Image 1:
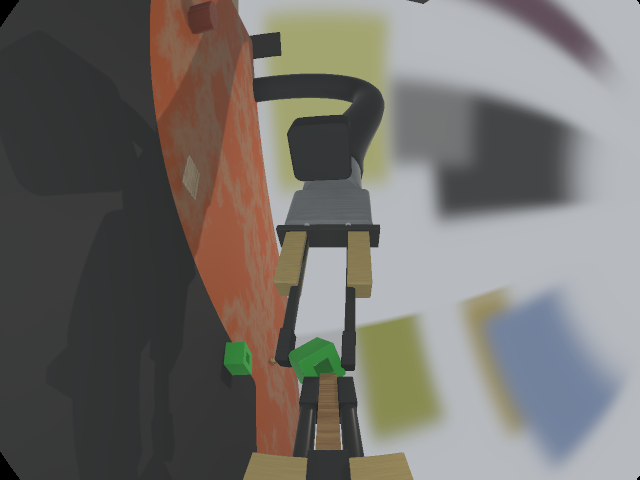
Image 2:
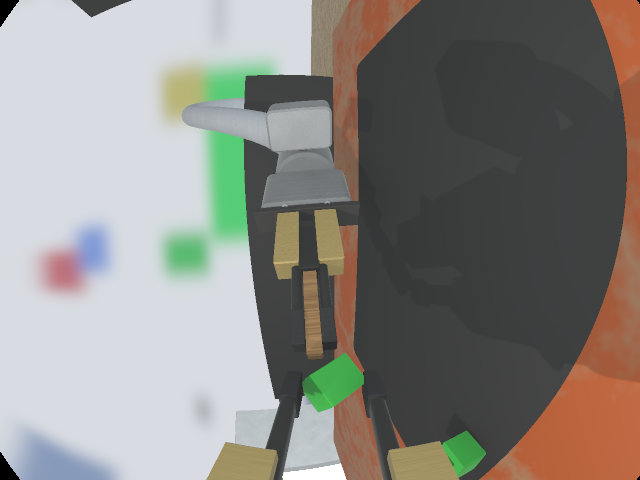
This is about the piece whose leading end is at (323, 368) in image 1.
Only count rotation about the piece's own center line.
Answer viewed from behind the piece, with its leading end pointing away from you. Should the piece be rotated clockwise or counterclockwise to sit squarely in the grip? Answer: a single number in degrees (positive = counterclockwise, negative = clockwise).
+24.6
